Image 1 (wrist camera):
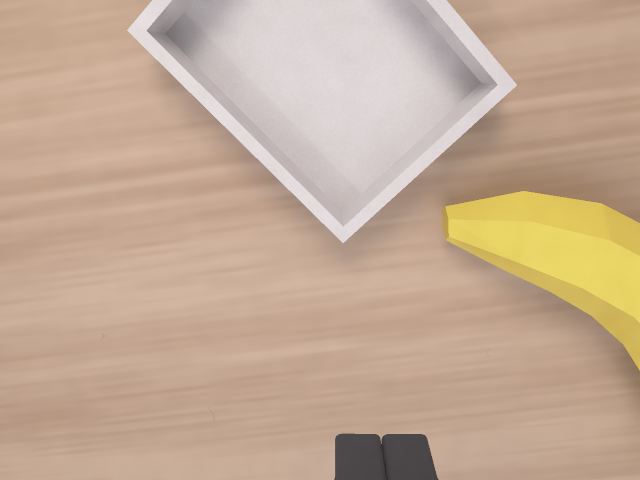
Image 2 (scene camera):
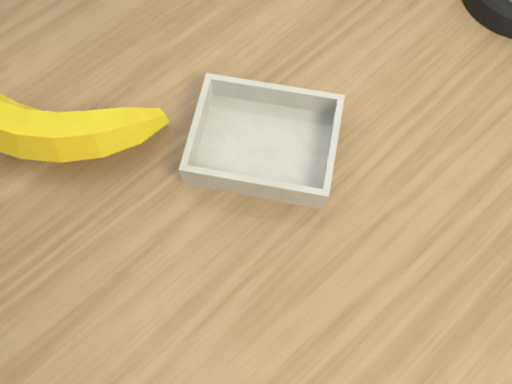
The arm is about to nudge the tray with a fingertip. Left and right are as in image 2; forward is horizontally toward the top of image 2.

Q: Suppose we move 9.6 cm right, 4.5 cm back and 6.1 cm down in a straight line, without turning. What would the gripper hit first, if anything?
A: Nothing
